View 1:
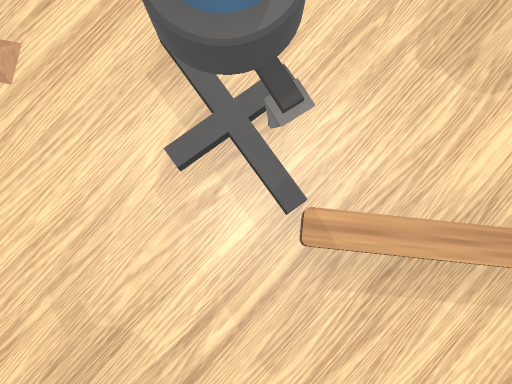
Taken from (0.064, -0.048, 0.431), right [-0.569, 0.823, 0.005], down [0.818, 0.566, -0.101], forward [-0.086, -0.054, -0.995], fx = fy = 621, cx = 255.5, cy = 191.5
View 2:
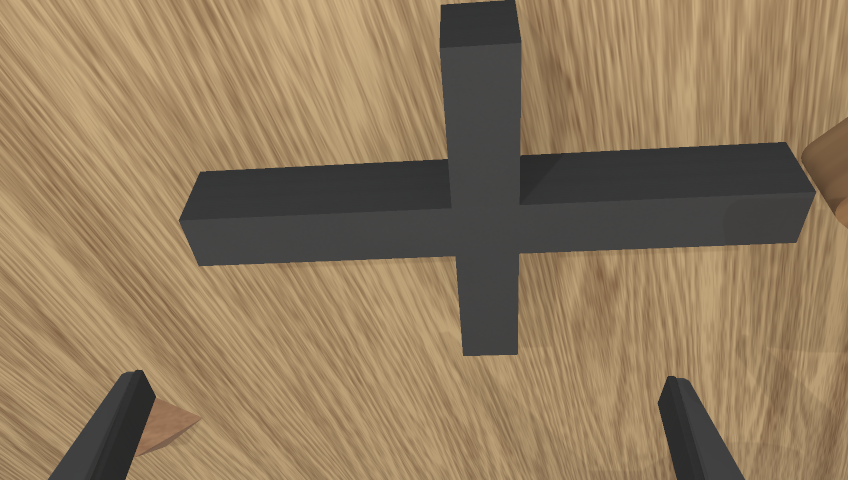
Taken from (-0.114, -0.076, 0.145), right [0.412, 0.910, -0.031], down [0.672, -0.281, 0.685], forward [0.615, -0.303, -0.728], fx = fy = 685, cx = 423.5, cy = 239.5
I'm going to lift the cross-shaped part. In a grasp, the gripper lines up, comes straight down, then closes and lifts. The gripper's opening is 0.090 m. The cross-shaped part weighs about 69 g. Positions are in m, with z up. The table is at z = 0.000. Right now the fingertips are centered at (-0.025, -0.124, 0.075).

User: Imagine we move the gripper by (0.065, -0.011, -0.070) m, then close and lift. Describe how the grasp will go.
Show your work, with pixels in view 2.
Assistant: Open fingertips: (330, 317) and (619, 319)
Their height above the table: 0.006 m
Way in: clear.
The fingers overlap it by 0.014 m from their tips.
Width at the pads: 0.015 m
Once gripped, the pads press on it head-on.
Weight: about 69 g
Center of mass: (484, 205), 0.049 m horizontally from the middle of where it's gripped
The pads can hold that.
Answer: It's held firmly, and lifts cleanly.
